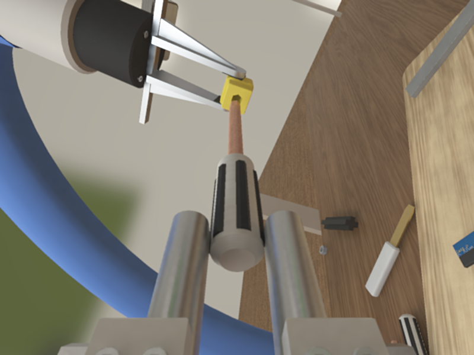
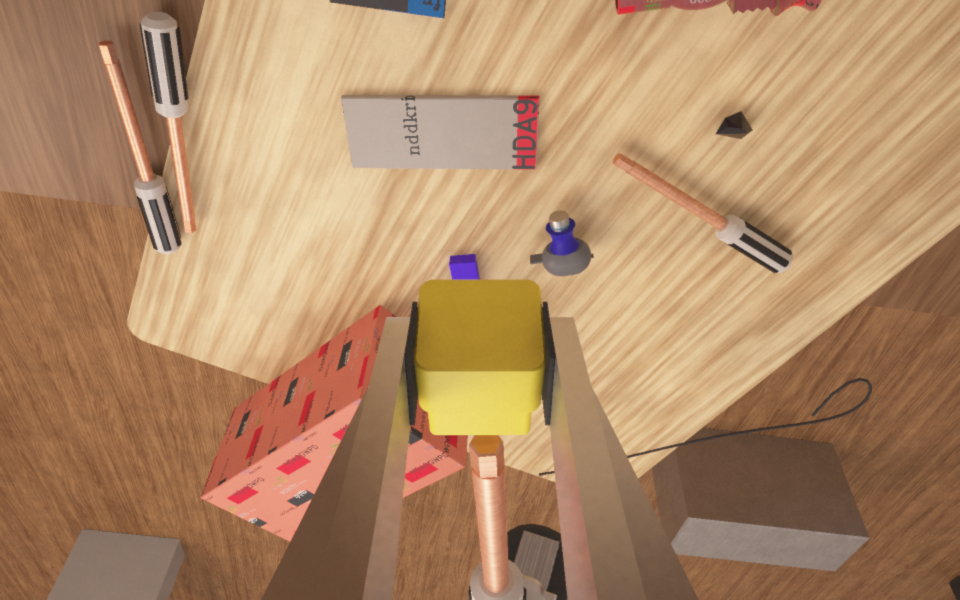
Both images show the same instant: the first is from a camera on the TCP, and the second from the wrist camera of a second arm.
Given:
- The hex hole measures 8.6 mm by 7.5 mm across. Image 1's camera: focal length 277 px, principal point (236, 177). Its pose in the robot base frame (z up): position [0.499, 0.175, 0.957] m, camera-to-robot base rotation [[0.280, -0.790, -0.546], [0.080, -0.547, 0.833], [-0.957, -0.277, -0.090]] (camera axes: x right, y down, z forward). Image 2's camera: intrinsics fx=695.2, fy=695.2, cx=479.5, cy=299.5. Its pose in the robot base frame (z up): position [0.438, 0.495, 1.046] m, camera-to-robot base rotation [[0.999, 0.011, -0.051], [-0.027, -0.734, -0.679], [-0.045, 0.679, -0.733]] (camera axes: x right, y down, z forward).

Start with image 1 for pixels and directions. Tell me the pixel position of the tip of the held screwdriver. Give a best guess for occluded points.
(234, 105)
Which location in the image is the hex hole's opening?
(236, 99)
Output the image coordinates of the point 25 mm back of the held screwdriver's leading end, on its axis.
(235, 118)
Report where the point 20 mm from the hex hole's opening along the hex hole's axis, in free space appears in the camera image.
(236, 110)
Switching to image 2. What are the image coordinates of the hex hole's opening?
(479, 396)
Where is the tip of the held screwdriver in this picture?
(486, 442)
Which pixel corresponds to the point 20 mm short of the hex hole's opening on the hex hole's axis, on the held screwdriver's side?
(479, 445)
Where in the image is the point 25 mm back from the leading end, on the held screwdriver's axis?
(490, 494)
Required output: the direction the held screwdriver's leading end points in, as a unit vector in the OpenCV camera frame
[-0.05, -0.67, -0.74]
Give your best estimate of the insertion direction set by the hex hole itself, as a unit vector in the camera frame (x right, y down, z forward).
[0.00, -0.67, -0.74]
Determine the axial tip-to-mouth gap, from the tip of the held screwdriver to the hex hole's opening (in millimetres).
15.4 mm
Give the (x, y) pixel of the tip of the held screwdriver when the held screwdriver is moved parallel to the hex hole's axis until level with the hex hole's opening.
(486, 403)
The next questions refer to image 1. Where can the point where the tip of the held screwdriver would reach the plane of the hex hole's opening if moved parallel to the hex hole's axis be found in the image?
(235, 97)
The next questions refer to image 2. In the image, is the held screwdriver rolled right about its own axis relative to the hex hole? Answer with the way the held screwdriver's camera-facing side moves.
Yes
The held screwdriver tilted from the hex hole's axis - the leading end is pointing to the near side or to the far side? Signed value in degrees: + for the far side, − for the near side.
+0.2
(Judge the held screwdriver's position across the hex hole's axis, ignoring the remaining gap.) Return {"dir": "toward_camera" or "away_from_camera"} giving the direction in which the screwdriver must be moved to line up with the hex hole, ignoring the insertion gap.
{"dir": "away_from_camera"}
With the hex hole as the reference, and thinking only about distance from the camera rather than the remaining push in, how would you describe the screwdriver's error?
Closer to the camera than the target
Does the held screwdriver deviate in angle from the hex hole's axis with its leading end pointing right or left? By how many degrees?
Left, 2.6°
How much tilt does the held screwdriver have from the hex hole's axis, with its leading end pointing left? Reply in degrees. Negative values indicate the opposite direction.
+2.6
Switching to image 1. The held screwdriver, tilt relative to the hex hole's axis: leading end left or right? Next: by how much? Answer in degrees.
Left, 0.6°
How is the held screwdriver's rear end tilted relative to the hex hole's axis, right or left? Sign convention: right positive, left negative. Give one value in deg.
+0.6
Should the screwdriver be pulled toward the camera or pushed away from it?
pushed
